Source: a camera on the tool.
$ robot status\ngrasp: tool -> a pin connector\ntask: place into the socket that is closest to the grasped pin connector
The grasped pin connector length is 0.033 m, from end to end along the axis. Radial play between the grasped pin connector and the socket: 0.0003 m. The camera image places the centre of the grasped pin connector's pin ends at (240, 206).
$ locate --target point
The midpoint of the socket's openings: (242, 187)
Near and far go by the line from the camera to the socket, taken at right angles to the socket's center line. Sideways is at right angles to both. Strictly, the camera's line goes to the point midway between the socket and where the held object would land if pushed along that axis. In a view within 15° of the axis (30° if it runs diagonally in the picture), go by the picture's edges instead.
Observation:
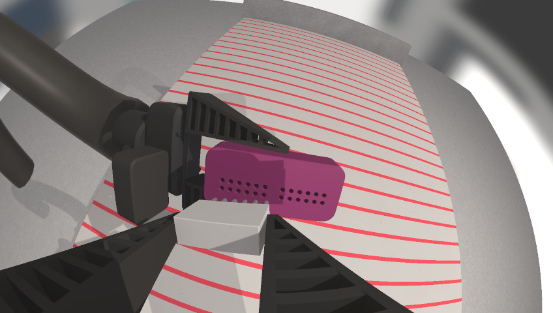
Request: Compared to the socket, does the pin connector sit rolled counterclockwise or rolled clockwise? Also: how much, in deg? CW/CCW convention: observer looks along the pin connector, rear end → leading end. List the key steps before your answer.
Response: Across its leading end, its midline runs from (215, 204) to (266, 207)
Matched to the socket, that would run from (215, 200) to (266, 211)
So it's rolled about 10° counterclockwise
Answer: Counterclockwise, 10°

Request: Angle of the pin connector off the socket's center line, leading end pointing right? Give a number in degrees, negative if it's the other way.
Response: 9

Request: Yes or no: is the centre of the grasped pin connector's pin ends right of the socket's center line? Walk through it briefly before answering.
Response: Leading end at (240, 206), socket at (242, 187)
Gap along the axis ≈ 25.0 mm
Pushed straight in, it lands at (246, 186)
Its miss has a component of 3.3 px right
Scale that way ≈ 1.71 px/mm
Offset = 3.3 / 1.71 = 1.9 mm
Answer: Yes

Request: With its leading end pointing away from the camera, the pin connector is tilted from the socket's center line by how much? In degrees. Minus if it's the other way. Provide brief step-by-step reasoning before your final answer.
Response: If it were straight, the pin connector would be seen about 29° from end-on
It's seen about 25° from end-on
Its rear end leans 29 - 25 = 4° closer to the camera, so its leading end points farther from the camera
Answer: 4
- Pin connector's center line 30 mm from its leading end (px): (217, 233)
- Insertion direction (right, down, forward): [-0.01, -0.24, 0.97]
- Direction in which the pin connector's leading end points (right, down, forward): [0.12, -0.11, 0.99]
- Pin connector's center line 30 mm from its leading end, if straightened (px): (228, 243)
